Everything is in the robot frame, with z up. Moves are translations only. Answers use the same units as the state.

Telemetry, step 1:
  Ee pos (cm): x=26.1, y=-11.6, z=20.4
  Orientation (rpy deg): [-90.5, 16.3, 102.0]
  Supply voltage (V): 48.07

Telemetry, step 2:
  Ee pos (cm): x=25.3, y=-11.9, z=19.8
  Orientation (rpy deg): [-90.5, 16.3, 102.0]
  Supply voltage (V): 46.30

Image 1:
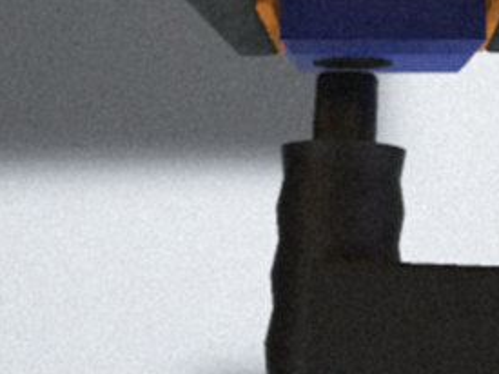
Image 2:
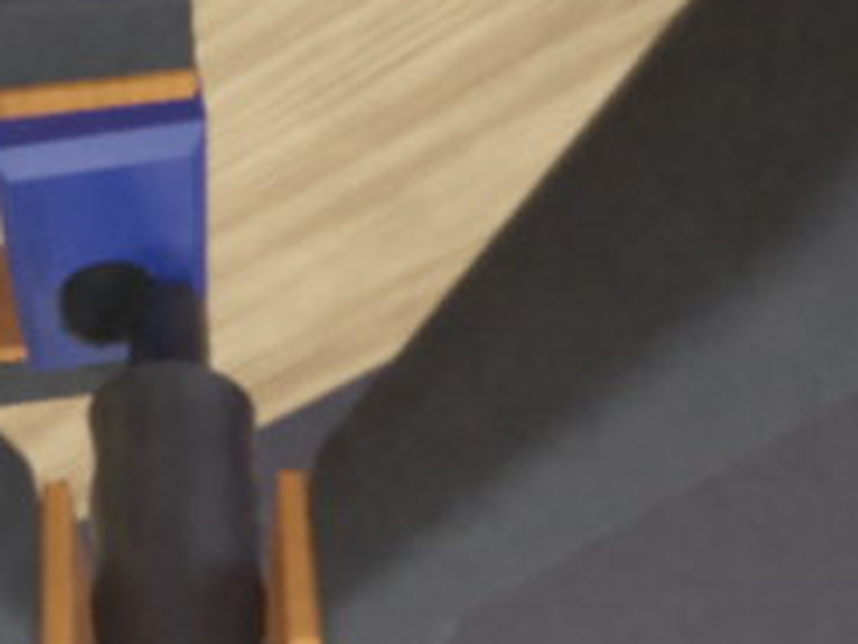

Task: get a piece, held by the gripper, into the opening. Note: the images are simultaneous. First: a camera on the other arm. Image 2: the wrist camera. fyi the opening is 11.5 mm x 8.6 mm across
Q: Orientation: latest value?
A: [-90.5, 16.3, 102.0]

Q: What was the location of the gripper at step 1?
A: x=26.1, y=-11.6, z=20.4

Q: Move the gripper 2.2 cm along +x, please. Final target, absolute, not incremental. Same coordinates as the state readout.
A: x=27.5, y=-11.9, z=19.8
